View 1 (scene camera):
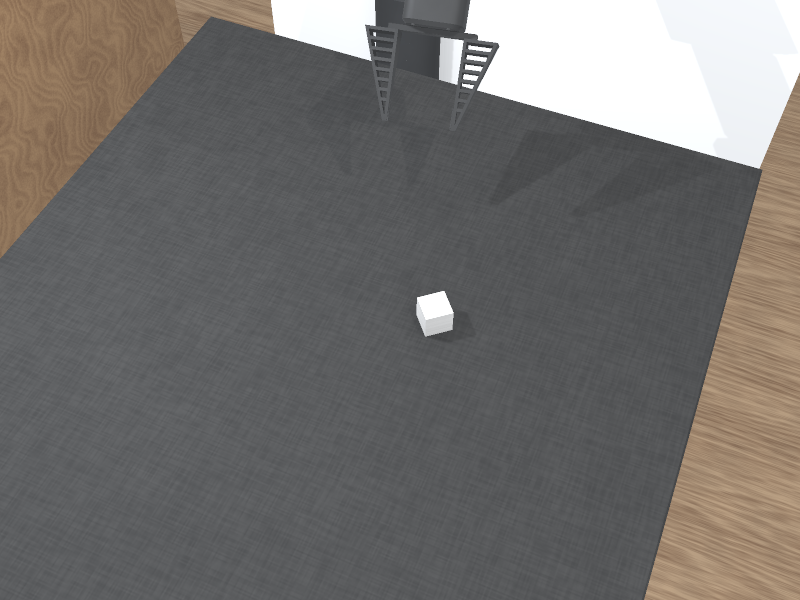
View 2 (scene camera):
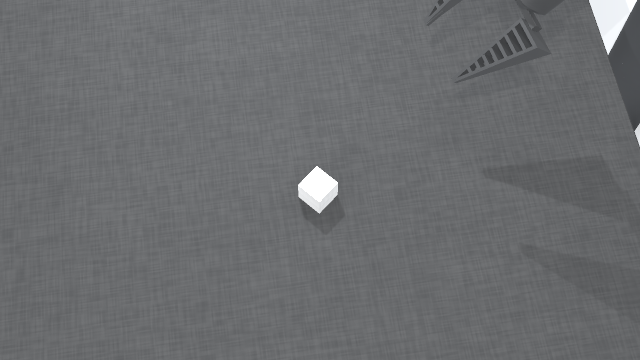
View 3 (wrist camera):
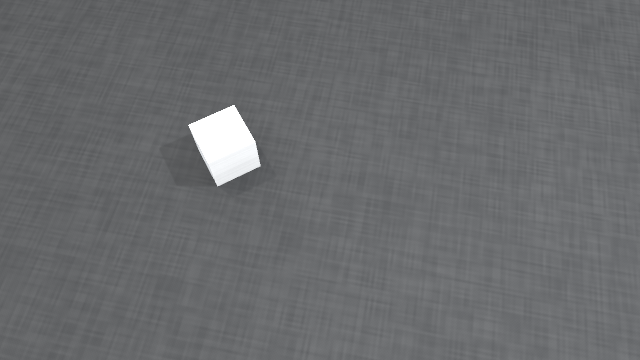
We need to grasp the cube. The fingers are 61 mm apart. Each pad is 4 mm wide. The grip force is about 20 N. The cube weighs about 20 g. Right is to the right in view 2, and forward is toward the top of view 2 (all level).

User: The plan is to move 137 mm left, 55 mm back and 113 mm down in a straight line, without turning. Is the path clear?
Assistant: No
